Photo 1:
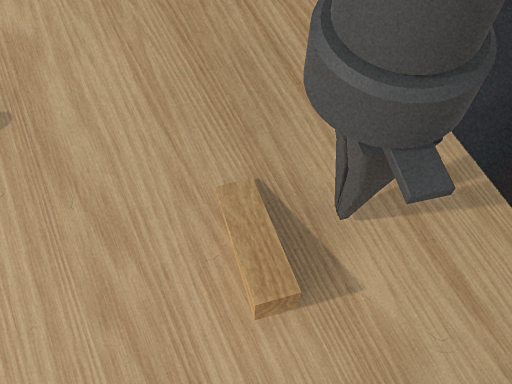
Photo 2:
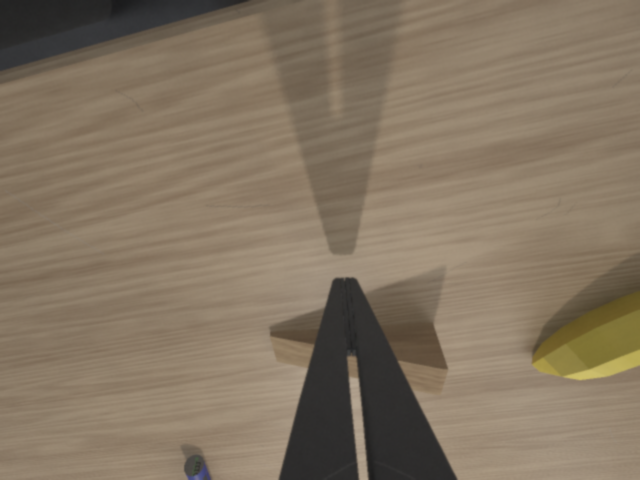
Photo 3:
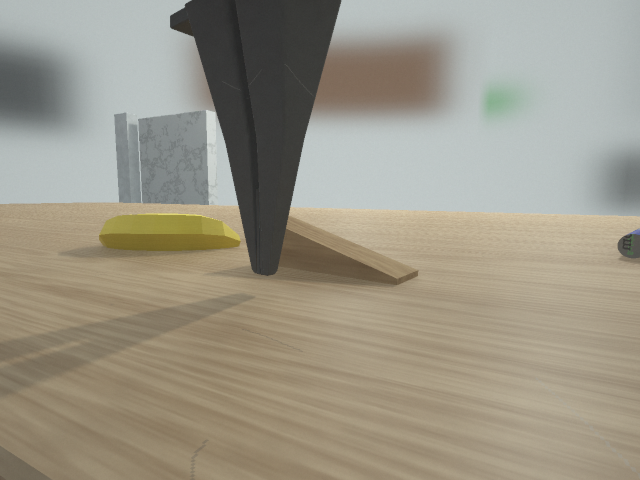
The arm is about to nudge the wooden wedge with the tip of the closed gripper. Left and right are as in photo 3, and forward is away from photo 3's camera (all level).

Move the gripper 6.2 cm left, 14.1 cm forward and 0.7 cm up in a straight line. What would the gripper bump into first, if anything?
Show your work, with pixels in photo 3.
Path of the gripper's tip: (264, 273) to (211, 226)
Height above the table: 0.7 cm to 1.4 cm
After 12.0 cm, a finger hits the banana at (217, 229).
Answer: The banana
